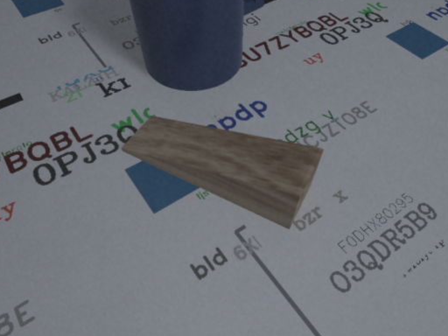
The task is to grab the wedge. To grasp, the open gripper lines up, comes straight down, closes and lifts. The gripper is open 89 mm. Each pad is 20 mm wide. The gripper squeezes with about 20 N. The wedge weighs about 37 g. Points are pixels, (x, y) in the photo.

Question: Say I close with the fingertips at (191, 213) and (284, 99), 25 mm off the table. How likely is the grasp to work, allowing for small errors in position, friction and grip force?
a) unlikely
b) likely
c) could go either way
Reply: c
